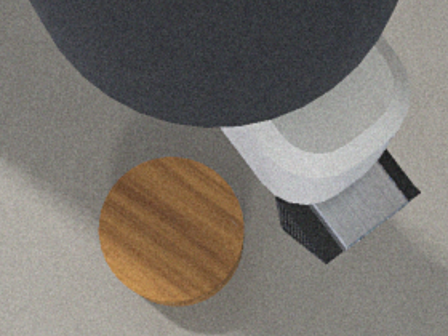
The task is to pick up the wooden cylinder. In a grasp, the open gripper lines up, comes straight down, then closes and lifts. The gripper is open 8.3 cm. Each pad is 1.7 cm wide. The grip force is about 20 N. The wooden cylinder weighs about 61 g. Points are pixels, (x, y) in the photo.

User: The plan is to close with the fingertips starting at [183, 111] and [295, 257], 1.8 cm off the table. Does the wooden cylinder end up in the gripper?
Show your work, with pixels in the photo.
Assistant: Way in: clear.
The fingers overlap it by 1.4 cm from their tips.
They meet a corner or a slope.
That's too steep for friction to hold.
Answer: No.
